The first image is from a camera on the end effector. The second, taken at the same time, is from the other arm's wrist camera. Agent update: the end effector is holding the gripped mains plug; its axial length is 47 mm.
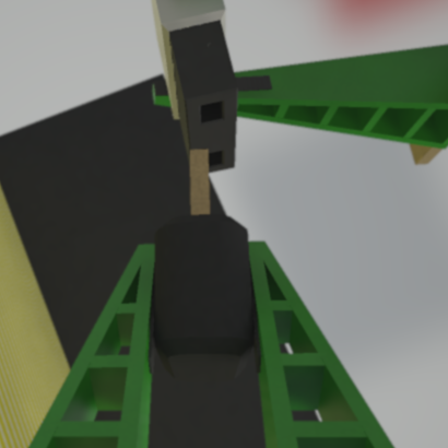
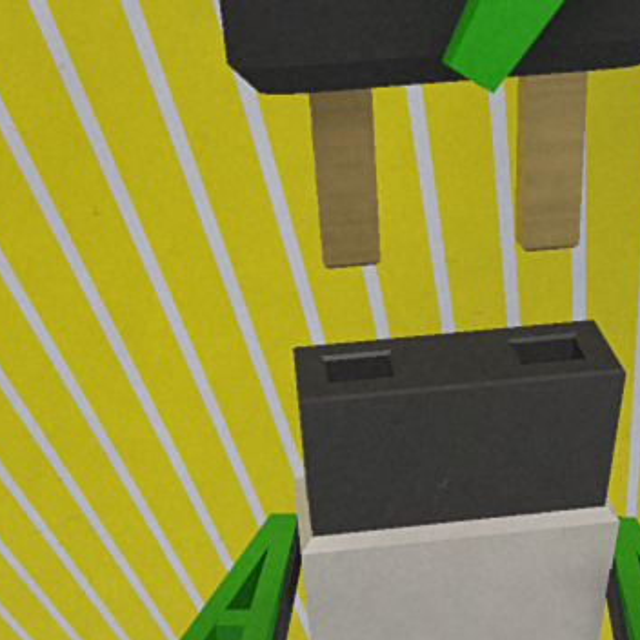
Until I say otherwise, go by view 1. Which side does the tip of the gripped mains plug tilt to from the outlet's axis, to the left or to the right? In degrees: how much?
10° right

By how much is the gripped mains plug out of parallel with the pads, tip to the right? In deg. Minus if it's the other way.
0

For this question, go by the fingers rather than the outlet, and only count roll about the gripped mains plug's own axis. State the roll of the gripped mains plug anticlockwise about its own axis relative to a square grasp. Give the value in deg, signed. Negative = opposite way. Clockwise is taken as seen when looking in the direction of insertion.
0

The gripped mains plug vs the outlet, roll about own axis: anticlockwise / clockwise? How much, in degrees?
1° clockwise

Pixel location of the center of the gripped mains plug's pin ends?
(199, 177)

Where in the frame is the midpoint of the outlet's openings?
(212, 138)

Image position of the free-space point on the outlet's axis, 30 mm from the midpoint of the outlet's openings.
(238, 248)

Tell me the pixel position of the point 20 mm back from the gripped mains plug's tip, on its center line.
(201, 254)

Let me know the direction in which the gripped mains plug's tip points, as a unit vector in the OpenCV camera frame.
[0.01, -0.95, 0.31]

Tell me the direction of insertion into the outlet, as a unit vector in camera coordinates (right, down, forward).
[-0.16, -0.93, 0.33]

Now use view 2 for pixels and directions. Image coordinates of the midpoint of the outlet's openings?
(454, 357)

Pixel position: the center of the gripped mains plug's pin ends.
(449, 254)

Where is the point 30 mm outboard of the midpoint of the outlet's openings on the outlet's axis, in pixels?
(462, 76)

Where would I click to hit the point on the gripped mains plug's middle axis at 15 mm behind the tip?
(446, 109)

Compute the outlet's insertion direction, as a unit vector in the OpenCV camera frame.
[0.04, 0.75, 0.66]

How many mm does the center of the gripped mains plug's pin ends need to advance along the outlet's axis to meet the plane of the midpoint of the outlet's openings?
9.9 mm

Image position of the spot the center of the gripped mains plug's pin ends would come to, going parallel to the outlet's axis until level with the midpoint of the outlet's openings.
(447, 334)

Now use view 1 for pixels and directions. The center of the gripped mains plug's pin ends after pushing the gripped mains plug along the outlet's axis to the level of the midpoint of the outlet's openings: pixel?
(191, 142)

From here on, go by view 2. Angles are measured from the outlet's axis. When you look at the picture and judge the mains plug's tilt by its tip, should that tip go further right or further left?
The tip should go further left.

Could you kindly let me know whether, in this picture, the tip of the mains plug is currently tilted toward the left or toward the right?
The tip is tilted toward the right.
